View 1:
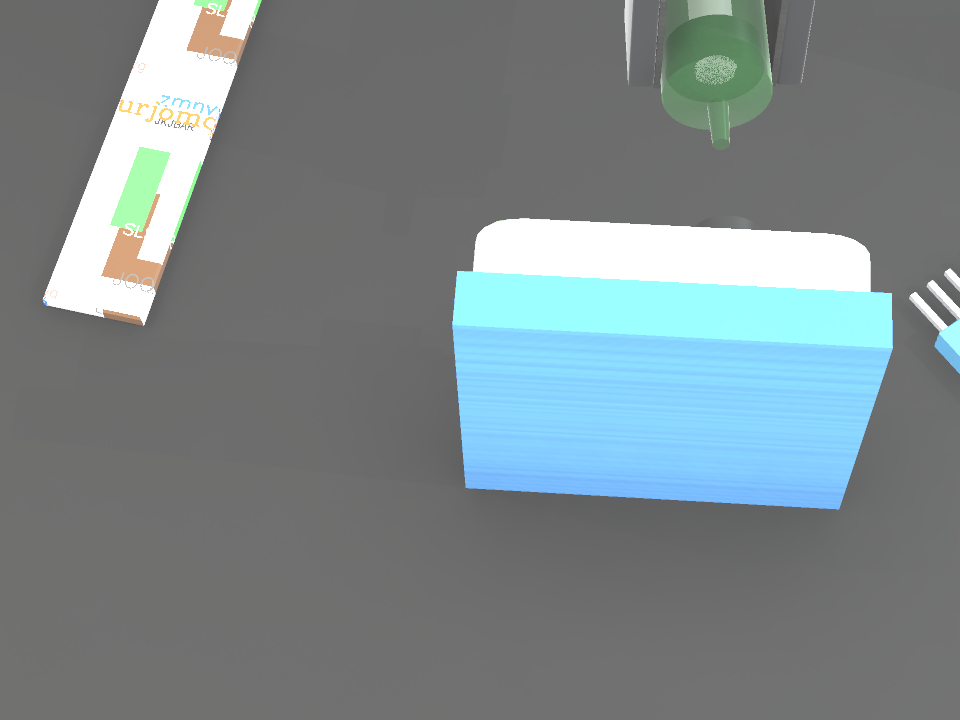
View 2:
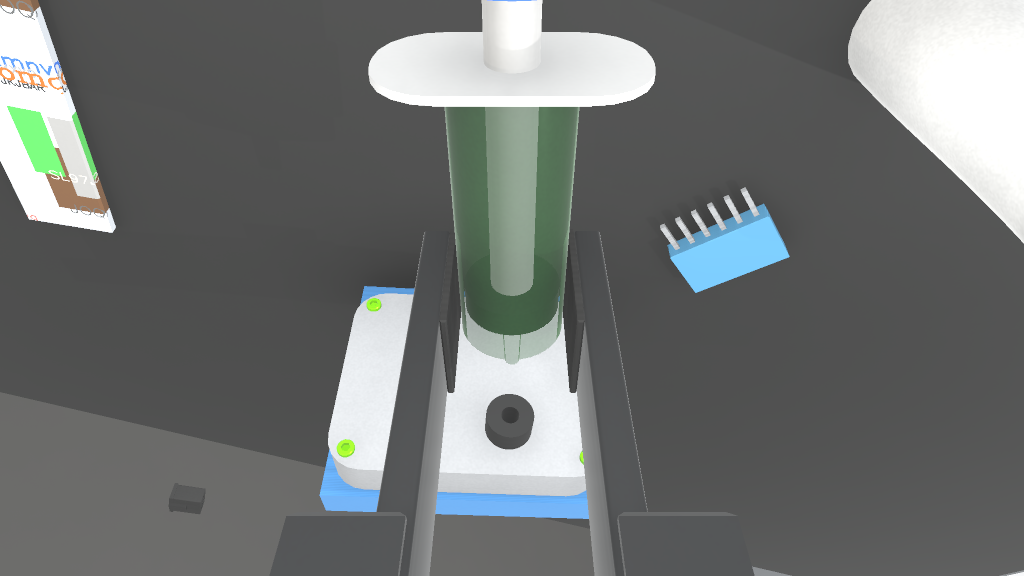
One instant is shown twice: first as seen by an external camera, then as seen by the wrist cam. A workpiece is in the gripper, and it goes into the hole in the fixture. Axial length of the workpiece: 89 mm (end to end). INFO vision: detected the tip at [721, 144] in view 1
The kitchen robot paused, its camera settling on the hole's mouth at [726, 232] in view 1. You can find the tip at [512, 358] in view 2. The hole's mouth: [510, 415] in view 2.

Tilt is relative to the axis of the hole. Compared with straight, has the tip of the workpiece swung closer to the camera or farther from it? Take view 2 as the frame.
closer
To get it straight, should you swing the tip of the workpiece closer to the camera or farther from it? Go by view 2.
farther
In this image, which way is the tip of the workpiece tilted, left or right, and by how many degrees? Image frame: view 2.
Right, 5.1 degrees
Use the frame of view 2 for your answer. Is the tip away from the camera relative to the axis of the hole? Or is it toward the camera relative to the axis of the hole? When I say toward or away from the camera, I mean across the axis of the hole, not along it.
away
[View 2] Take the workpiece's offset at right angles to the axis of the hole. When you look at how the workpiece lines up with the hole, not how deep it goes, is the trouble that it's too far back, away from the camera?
Yes
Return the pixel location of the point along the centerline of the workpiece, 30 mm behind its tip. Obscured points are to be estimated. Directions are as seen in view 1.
[711, 33]
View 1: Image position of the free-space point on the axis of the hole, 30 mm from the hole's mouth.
[729, 104]
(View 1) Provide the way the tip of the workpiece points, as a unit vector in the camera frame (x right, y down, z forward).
[0.00, 0.84, -0.55]
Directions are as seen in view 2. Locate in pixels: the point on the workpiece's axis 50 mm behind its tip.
[512, 185]
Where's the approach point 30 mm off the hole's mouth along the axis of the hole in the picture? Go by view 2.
[519, 352]
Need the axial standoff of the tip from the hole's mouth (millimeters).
22 mm
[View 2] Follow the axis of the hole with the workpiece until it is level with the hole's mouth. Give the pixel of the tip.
[505, 404]
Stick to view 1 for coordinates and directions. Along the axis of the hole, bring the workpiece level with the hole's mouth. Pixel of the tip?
[718, 240]
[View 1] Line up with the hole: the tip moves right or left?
right
